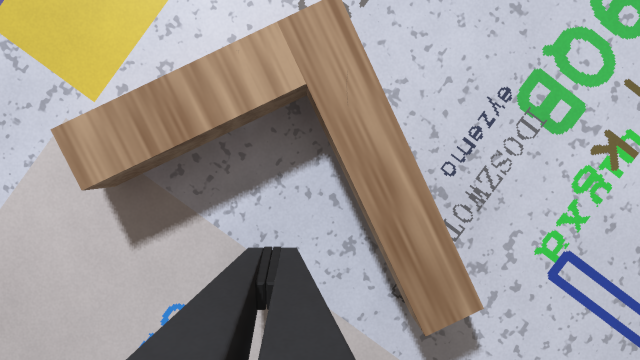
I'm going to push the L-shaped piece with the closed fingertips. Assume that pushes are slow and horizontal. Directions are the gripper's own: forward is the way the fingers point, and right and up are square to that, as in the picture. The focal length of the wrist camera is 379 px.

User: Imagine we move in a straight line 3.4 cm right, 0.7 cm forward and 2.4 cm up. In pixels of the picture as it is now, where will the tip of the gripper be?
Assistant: [402, 163]

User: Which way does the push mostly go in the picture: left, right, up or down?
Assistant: right

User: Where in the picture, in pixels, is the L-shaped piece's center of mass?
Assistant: [300, 144]

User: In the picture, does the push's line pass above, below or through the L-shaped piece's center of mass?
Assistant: Below it

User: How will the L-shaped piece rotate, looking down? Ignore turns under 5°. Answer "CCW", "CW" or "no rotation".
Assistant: CCW
